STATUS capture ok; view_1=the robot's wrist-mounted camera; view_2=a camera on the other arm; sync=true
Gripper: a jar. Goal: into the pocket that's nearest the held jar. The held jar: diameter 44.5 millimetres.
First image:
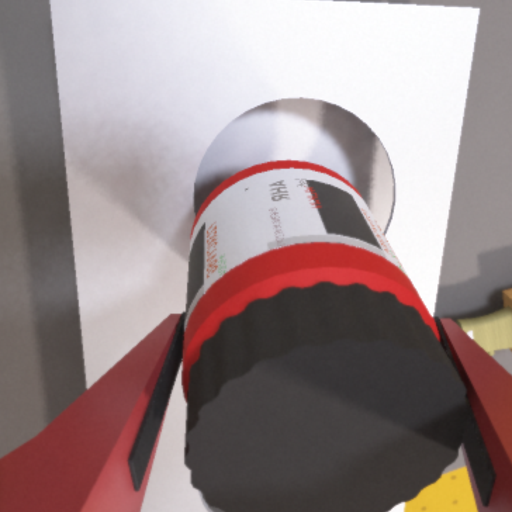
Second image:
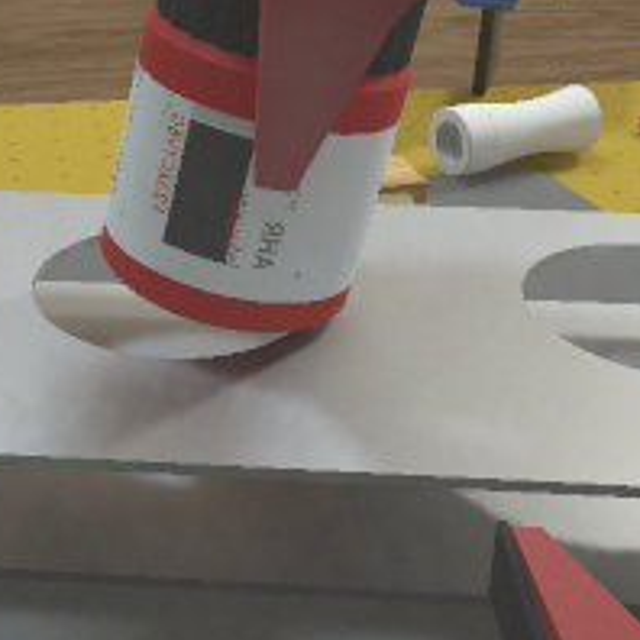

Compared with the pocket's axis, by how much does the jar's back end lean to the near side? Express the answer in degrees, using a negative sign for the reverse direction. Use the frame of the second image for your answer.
-2

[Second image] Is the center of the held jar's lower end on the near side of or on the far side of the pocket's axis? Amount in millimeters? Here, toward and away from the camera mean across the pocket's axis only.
near side, 4 mm

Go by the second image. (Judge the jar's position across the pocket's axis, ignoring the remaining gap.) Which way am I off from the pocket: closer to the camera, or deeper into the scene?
Closer to the camera.

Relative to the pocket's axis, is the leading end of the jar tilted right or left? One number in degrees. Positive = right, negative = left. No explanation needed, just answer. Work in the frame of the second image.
-11
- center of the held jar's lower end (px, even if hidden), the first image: (281, 240)
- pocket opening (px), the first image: (296, 201)
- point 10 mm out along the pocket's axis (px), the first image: (301, 214)
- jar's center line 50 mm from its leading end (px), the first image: (321, 406)
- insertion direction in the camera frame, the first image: [-0.09, -0.31, 0.95]
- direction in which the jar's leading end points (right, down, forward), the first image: [-0.12, -0.48, 0.87]
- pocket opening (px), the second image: (172, 286)
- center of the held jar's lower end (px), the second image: (220, 275)
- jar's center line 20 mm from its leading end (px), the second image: (246, 172)
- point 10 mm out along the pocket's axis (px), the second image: (173, 236)
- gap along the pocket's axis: 5 mm
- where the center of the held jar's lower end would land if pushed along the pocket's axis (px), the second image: (219, 298)
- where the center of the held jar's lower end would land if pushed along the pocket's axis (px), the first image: (279, 233)
